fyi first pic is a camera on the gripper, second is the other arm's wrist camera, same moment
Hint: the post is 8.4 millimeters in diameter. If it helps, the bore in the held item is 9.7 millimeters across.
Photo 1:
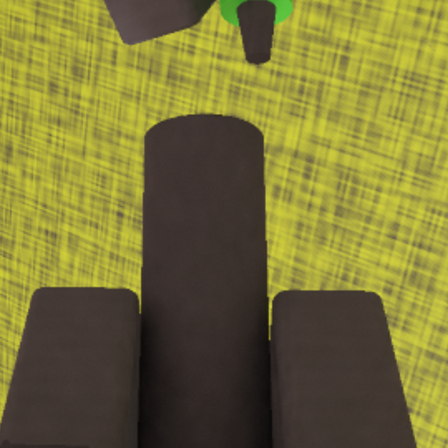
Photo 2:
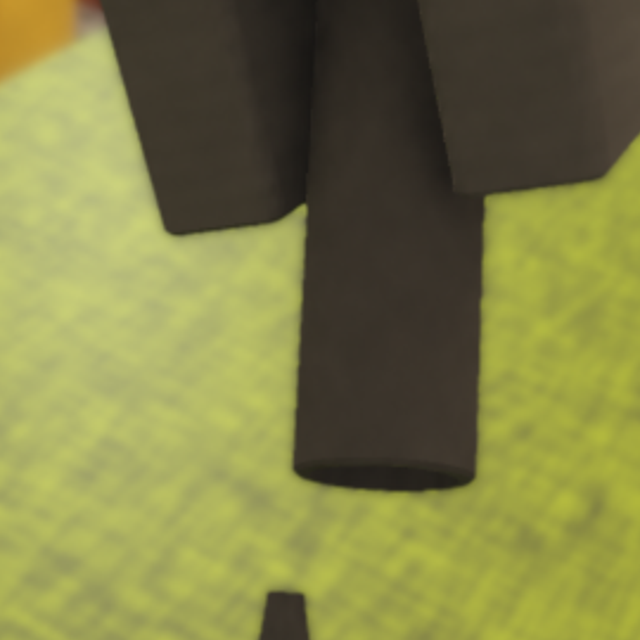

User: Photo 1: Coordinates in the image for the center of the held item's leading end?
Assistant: [203, 136]
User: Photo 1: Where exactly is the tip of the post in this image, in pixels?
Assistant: [258, 58]
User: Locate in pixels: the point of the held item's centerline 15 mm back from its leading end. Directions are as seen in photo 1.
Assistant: [204, 282]
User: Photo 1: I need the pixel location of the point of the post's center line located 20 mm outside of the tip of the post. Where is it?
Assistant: [265, 247]
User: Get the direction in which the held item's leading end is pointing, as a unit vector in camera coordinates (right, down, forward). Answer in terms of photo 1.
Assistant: [0.01, -0.93, 0.38]
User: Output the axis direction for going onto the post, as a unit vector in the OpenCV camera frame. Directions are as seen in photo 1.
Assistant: [0.01, -0.91, 0.41]
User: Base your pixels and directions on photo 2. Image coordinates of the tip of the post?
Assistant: [285, 591]
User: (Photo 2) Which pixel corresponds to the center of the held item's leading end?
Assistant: [383, 478]
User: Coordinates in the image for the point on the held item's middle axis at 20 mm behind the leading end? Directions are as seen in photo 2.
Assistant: [396, 186]
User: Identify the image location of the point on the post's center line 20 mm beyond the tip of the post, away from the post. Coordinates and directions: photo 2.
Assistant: [295, 290]
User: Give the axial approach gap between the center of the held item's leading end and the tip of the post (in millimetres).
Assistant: 7.5 mm
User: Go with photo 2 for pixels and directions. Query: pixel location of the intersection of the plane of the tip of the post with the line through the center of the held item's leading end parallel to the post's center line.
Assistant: [381, 594]
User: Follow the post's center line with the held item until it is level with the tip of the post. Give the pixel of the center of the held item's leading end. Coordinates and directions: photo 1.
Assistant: [203, 70]
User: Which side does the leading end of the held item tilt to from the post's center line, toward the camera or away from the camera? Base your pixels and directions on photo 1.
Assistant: Toward
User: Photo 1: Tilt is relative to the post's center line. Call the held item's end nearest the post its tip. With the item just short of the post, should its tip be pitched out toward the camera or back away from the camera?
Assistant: Back away from the camera
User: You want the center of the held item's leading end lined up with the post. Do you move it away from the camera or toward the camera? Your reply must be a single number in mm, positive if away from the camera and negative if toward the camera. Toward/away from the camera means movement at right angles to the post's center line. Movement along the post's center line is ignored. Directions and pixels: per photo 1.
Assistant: -2.3
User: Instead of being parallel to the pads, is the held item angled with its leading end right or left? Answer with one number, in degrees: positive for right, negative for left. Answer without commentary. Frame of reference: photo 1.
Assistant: -1
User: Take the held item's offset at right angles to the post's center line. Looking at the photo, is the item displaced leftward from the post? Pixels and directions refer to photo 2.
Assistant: No
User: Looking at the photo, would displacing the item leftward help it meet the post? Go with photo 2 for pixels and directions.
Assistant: Yes
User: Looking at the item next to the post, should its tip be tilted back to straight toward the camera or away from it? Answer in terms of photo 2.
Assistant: Its tip should be tilted back away from the camera.
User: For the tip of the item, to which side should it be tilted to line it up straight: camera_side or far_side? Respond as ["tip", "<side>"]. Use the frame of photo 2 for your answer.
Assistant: ["tip", "far_side"]
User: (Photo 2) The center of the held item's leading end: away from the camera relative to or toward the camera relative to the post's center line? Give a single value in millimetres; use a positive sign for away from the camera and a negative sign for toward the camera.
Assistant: -0.3
